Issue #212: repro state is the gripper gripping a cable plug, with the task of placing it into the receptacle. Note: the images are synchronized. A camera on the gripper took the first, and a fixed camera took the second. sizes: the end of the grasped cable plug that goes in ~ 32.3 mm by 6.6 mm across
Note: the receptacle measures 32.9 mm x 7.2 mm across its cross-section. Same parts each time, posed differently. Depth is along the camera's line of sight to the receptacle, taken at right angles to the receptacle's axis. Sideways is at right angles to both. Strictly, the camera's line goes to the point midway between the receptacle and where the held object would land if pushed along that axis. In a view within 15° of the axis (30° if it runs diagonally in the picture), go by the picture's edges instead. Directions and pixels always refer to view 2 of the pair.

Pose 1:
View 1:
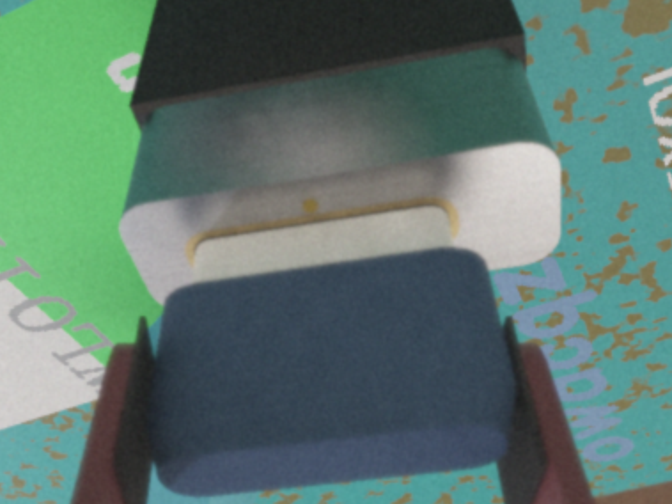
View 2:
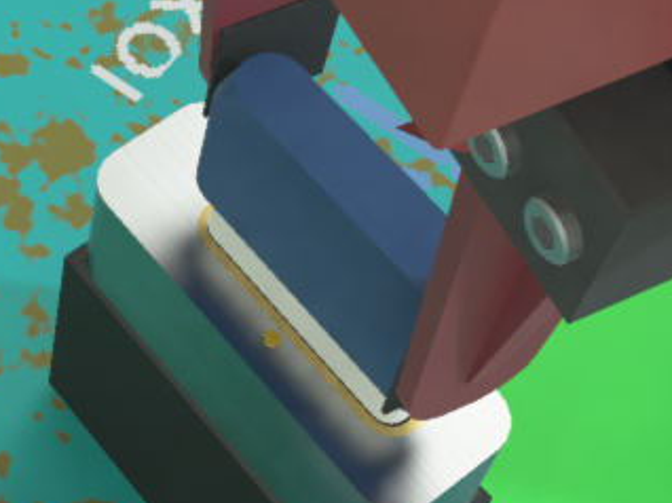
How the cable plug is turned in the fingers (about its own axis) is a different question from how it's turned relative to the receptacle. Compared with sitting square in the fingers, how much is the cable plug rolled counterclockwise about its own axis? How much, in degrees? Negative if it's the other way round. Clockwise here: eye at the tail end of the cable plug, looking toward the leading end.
12
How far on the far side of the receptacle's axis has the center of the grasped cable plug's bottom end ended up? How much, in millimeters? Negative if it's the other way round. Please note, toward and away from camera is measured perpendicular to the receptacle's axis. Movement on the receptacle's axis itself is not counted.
-0.1
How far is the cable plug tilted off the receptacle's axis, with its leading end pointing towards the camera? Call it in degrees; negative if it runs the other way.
0
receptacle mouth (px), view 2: (313, 309)
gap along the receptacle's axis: 0.2 mm

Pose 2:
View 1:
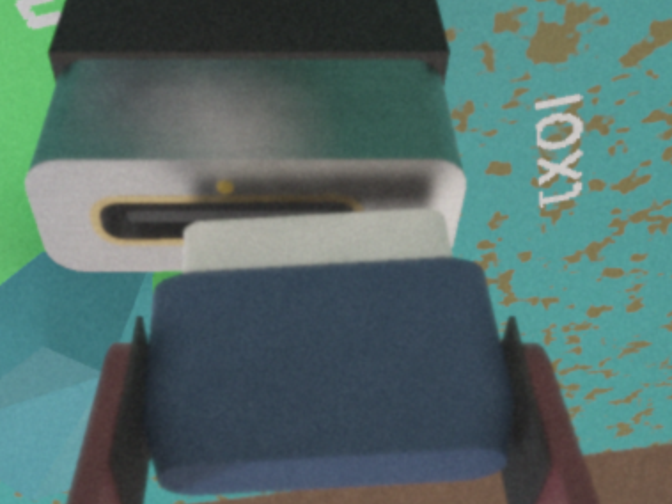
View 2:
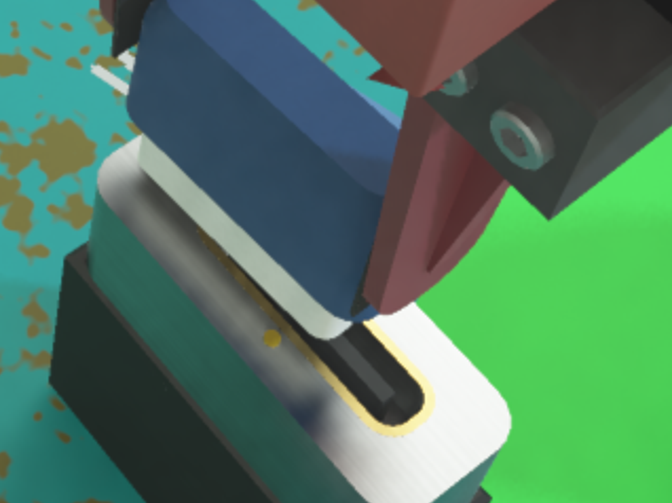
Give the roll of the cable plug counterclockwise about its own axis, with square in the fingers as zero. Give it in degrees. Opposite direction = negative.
2
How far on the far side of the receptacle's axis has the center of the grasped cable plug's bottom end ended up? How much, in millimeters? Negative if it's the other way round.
4.7
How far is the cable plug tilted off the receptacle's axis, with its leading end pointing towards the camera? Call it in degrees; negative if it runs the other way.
5
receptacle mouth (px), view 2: (313, 309)
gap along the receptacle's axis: 3.3 mm

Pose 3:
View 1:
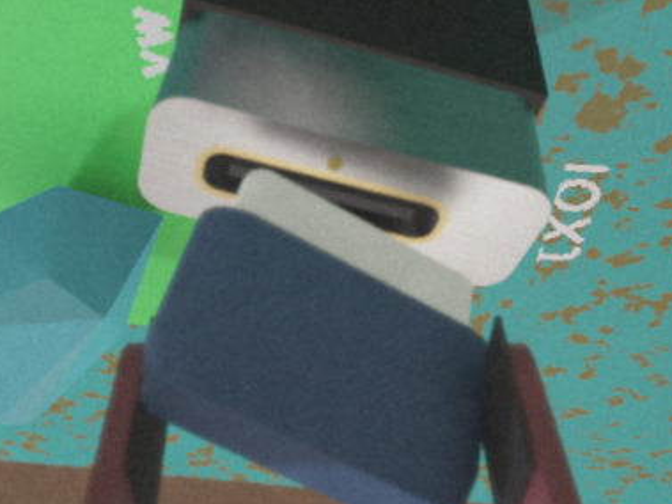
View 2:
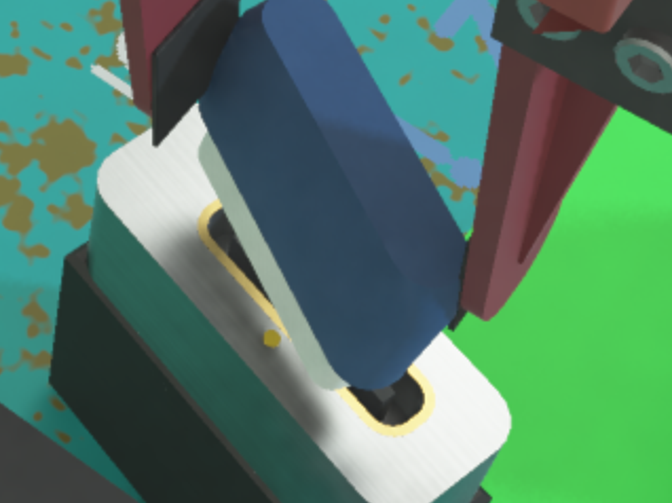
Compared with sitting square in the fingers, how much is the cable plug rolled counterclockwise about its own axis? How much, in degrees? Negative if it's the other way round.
-27
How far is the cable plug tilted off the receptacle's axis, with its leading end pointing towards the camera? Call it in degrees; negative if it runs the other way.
0
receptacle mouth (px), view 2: (313, 309)
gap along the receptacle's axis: 8.6 mm

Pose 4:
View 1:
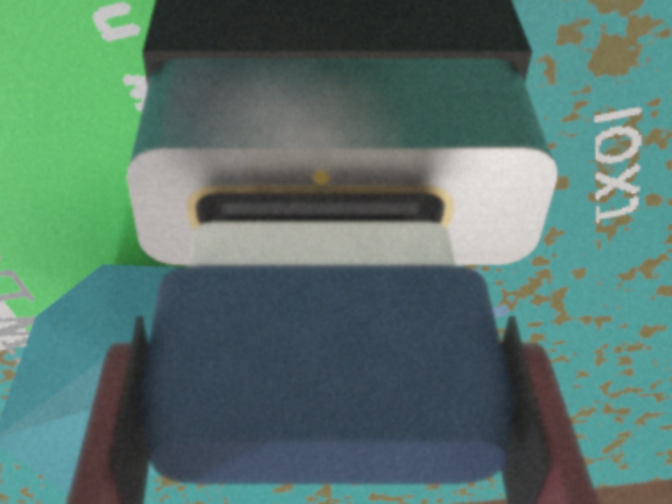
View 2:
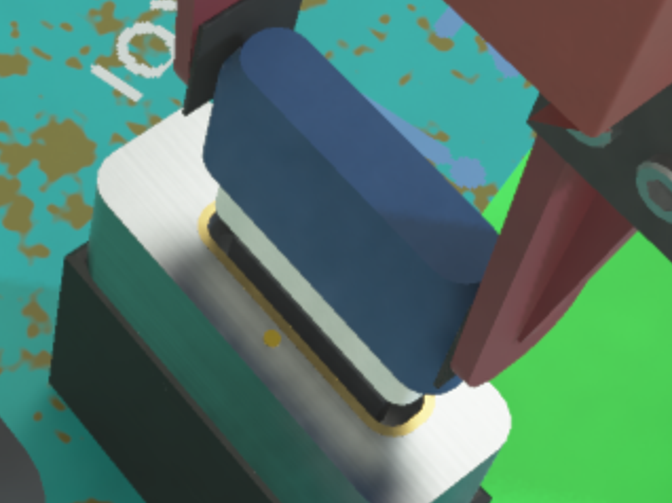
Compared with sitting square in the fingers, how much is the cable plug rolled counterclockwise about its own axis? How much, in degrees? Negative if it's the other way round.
0
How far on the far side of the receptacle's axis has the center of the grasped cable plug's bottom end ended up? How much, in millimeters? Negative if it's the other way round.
0.0
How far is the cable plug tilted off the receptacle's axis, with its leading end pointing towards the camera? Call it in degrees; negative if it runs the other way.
0
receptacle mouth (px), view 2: (313, 309)
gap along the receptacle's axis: 5.1 mm

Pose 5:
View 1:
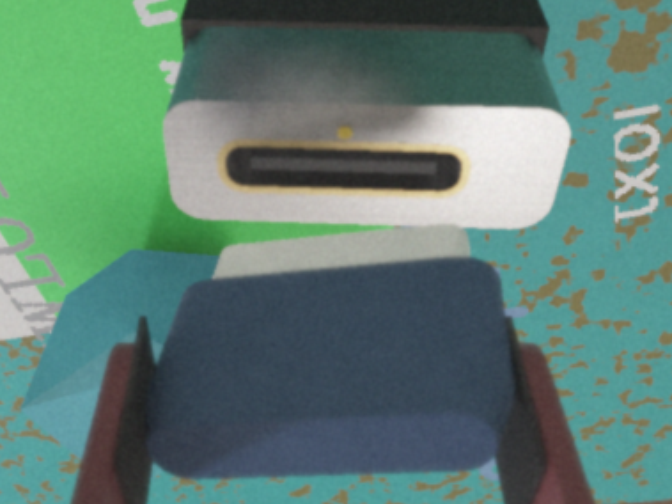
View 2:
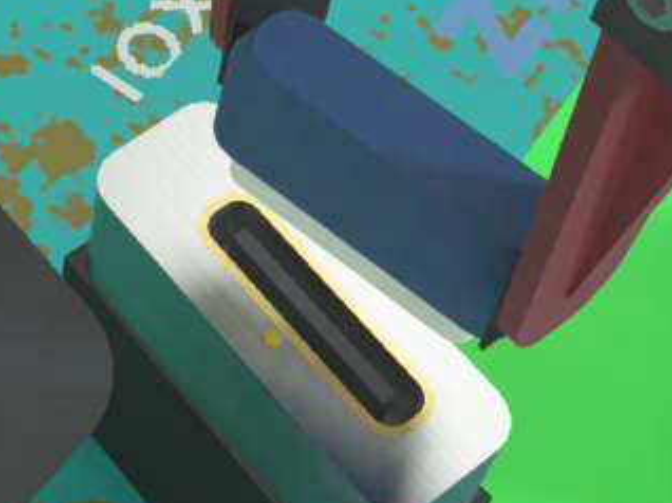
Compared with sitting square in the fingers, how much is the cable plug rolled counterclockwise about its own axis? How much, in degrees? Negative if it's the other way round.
13
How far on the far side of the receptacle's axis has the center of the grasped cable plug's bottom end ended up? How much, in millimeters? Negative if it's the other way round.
2.9
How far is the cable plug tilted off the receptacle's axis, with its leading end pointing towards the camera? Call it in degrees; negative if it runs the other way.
-7
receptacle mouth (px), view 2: (313, 309)
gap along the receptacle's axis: 13.2 mm

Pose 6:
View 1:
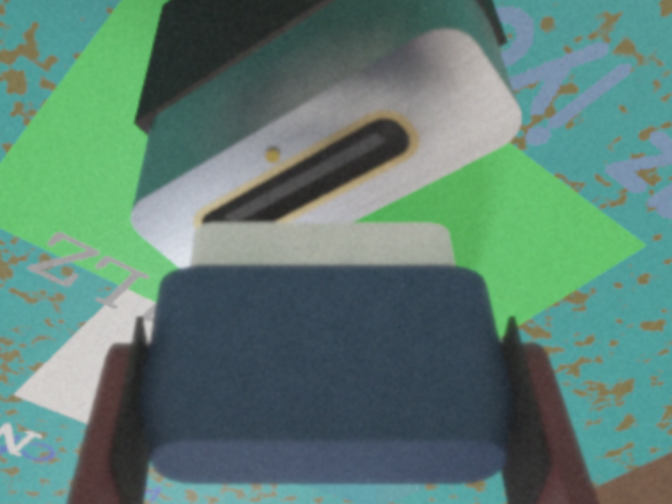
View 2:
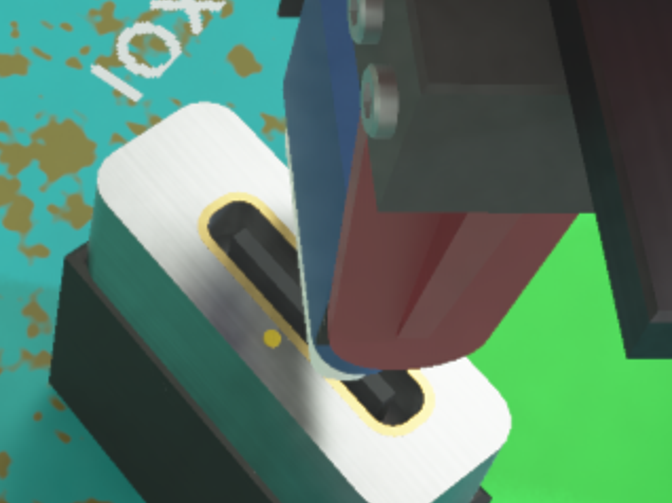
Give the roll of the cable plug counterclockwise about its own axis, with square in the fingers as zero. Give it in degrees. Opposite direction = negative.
0
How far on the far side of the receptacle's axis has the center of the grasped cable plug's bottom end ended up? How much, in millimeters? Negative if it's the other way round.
2.3
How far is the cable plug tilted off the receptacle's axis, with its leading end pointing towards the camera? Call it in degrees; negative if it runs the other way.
0
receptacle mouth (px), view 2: (313, 309)
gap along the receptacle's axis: 10.5 mm
